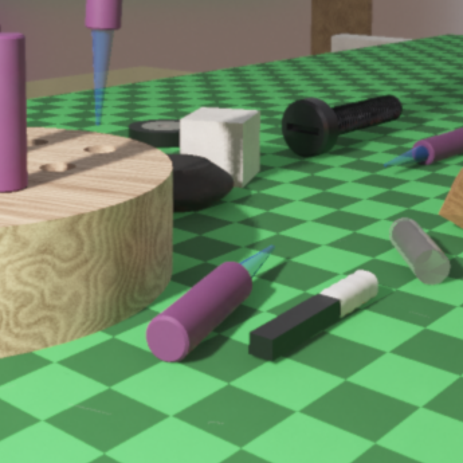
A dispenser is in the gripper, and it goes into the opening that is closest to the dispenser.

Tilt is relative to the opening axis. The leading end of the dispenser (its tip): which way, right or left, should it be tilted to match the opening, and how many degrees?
Right, 3°
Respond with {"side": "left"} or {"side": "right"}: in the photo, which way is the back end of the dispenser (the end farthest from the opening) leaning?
{"side": "right"}
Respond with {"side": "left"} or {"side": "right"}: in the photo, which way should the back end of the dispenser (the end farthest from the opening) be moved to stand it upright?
{"side": "left"}
